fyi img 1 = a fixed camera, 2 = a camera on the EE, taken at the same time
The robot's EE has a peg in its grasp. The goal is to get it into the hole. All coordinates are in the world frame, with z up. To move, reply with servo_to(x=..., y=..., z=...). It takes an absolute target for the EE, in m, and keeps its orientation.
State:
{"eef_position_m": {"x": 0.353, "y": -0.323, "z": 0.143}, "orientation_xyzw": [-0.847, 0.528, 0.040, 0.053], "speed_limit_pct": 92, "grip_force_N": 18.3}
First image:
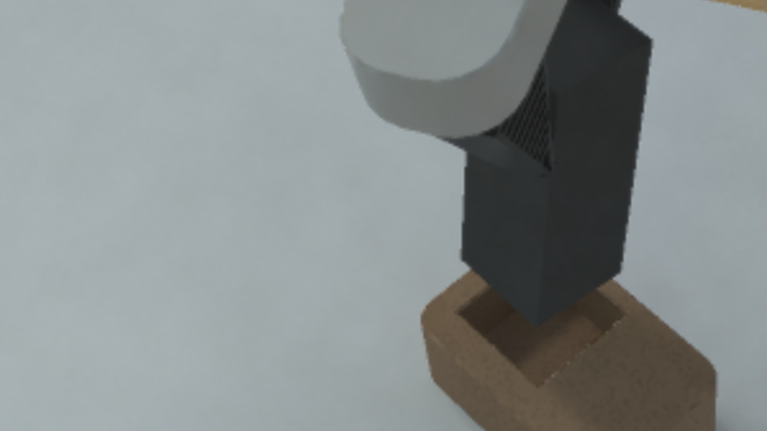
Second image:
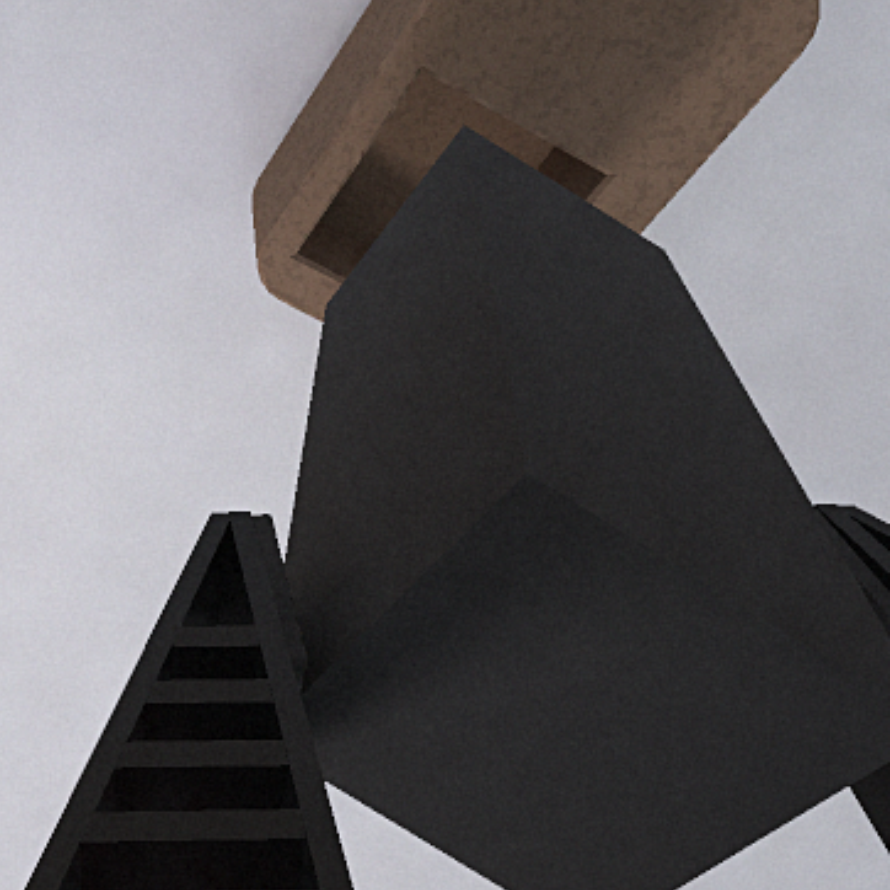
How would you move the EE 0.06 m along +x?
servo_to(x=0.413, y=-0.323, z=0.143)
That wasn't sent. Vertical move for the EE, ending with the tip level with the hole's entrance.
servo_to(x=0.353, y=-0.323, z=0.113)
